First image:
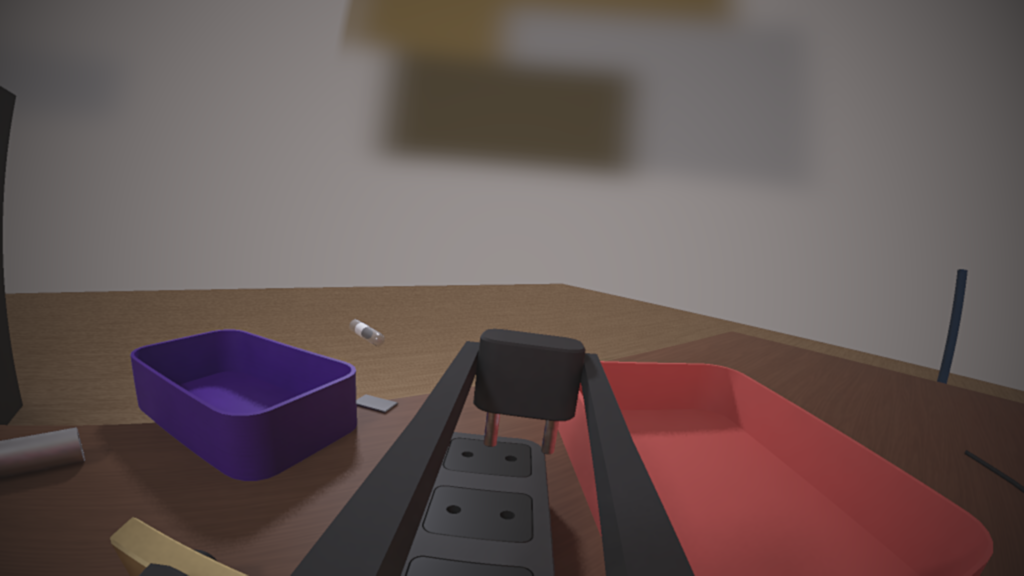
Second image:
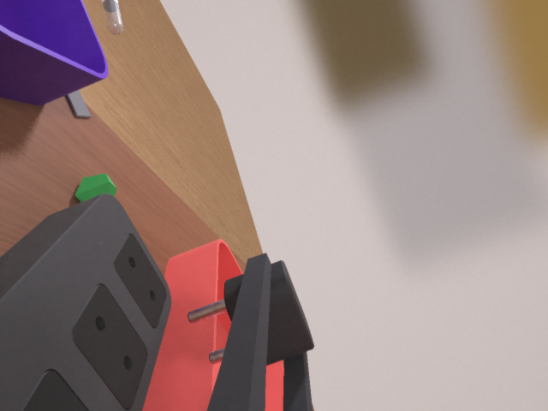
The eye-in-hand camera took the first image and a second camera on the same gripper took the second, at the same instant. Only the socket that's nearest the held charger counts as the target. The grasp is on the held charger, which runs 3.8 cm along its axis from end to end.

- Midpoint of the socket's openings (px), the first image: (480,512)
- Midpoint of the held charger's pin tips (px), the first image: (518,448)
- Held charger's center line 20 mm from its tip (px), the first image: (526,392)
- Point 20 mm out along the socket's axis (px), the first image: (483,466)
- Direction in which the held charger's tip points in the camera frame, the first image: [-0.12, 0.99, 0.09]
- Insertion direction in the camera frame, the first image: [-0.08, 0.99, 0.14]
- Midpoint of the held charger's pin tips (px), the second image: (200,338)
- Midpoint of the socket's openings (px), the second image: (114,343)
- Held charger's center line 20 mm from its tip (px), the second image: (252,319)
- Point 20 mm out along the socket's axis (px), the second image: (166,324)
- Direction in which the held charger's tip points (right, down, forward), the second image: [-0.94, 0.35, 0.02]
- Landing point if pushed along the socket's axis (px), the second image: (130,364)
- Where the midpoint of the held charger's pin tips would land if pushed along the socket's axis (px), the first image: (511,514)
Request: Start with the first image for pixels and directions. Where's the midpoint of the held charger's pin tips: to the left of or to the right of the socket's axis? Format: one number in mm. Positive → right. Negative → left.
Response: 10.9
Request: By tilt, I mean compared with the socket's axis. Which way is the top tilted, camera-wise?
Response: Away from the camera.
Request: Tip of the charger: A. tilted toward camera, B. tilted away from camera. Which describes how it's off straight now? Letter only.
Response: A
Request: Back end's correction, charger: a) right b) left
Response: b
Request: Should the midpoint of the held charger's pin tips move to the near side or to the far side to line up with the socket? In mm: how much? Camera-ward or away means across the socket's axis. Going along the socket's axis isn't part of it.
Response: 0.7 mm to the near side
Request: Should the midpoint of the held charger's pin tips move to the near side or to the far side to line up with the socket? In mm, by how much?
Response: 0.7 mm to the near side
